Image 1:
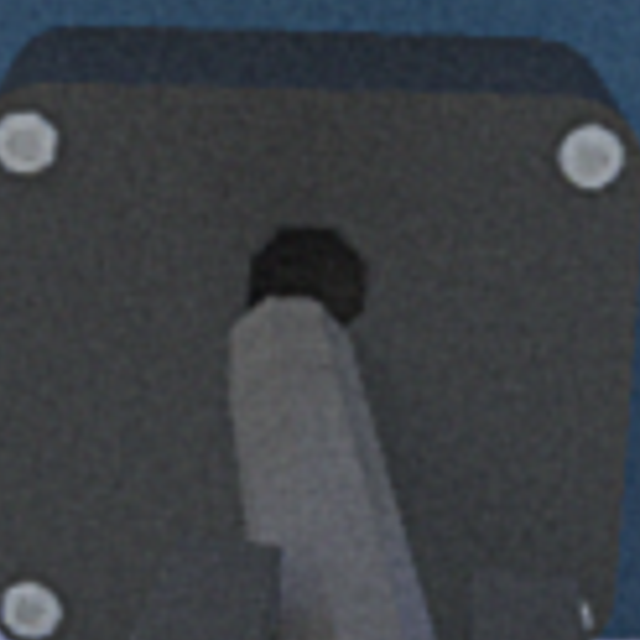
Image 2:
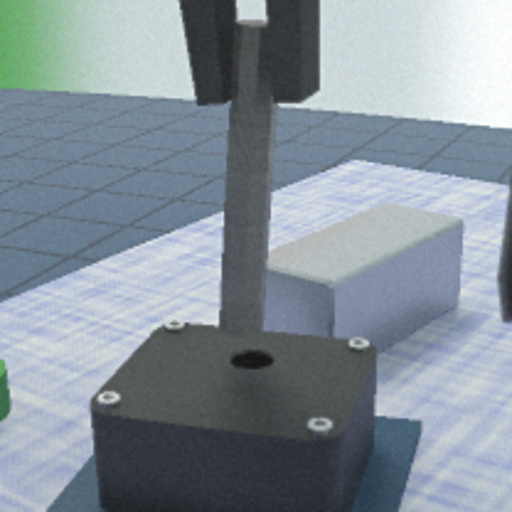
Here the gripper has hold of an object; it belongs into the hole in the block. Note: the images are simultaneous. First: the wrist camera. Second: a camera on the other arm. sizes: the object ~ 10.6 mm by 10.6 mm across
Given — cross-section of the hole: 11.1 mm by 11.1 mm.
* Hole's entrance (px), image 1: (307, 287)
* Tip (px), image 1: (287, 354)
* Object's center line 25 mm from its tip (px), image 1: (308, 457)
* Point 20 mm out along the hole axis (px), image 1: (308, 356)
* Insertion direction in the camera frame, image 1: [-0.05, -0.26, 0.96]
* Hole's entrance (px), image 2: (252, 358)
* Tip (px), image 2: (241, 327)
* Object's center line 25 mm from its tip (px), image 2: (246, 235)
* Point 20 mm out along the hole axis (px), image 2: (250, 287)
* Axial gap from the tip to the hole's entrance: 10.2 mm
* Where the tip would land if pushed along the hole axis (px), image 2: (242, 363)
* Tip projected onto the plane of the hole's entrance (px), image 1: (287, 319)
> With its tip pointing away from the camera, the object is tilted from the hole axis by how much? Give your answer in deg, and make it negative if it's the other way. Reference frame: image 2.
+1
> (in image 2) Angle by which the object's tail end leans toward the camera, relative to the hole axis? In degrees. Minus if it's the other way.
+1
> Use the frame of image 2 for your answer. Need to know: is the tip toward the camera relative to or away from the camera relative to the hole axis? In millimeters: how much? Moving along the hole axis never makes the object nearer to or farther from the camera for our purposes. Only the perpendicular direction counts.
2.6 mm toward
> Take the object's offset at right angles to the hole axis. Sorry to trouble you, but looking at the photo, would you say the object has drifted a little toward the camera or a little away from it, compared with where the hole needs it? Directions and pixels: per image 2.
toward
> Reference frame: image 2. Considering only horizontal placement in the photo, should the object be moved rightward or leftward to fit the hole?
It should be moved rightward.
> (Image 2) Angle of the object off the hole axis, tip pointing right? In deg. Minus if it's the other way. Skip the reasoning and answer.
-4
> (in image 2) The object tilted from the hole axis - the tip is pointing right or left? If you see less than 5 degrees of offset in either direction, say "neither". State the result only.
neither
